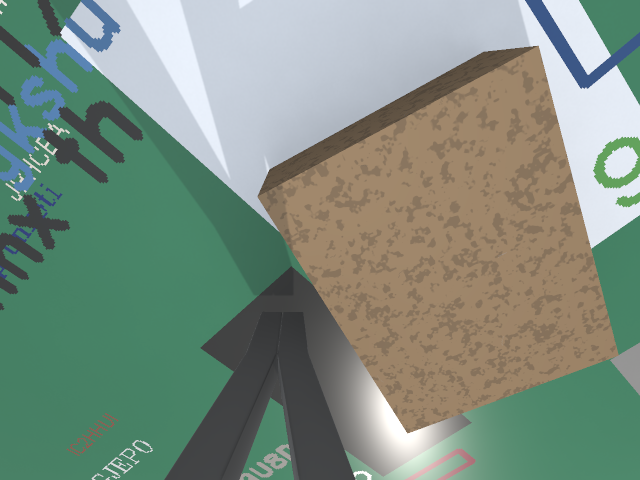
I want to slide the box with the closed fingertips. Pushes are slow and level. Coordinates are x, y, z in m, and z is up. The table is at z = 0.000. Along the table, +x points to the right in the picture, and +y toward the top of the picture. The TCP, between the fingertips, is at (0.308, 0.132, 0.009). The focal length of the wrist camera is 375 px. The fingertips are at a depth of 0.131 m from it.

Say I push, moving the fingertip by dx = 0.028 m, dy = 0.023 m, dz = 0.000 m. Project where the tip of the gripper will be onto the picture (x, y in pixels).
(366, 266)

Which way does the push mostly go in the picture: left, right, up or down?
right

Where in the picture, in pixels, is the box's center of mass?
(441, 261)

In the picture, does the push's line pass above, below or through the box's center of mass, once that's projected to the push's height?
Above it

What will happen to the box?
It slides, and turns clockwise by about 10° (seen from above).

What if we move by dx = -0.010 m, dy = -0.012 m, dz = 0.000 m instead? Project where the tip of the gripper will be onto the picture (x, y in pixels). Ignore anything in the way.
(257, 352)
